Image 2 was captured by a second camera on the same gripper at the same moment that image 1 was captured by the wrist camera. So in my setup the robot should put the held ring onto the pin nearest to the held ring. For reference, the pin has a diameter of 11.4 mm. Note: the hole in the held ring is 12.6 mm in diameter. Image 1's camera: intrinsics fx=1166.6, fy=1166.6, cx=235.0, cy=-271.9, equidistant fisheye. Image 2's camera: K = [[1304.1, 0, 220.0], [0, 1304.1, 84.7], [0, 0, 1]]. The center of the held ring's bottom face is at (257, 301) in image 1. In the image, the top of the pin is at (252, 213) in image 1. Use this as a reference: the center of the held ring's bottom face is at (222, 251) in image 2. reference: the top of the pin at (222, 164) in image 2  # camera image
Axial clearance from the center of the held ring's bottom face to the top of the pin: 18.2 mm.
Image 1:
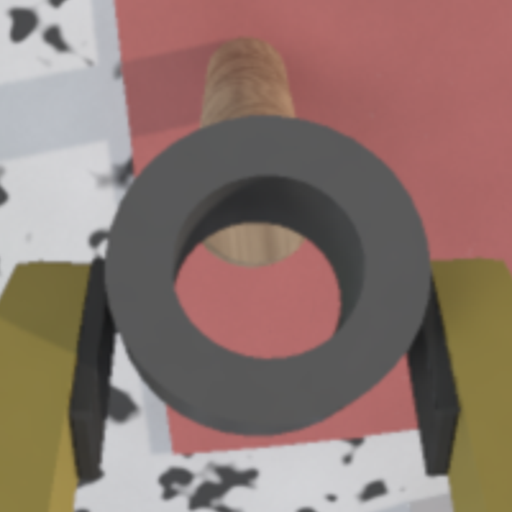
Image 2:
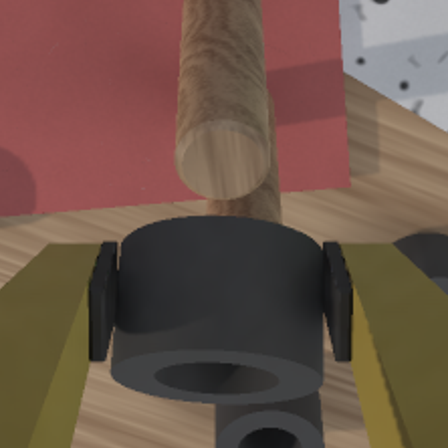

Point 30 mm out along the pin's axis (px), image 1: (258, 349)
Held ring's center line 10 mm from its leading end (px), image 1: (265, 275)
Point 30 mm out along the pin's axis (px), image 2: (223, 335)
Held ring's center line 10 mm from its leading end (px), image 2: (218, 344)
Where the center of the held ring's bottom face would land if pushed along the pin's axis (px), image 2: (222, 155)
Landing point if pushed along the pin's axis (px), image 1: (253, 226)
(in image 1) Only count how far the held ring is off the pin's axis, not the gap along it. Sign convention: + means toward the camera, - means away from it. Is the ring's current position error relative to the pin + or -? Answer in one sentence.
The error is -.
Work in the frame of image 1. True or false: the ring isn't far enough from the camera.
False
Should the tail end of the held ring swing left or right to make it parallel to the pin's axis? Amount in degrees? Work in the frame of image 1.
Left, 4 deg
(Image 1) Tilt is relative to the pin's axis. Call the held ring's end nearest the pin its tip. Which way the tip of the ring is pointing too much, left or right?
It points too much to the left.
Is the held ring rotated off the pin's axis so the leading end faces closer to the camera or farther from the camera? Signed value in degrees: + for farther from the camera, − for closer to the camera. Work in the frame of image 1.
33
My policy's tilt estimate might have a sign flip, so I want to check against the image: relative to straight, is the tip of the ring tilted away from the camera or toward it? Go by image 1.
The tip is tilted away from the camera.
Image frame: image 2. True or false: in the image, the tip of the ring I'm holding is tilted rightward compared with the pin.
True
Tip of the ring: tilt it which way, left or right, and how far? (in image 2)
2° to the left
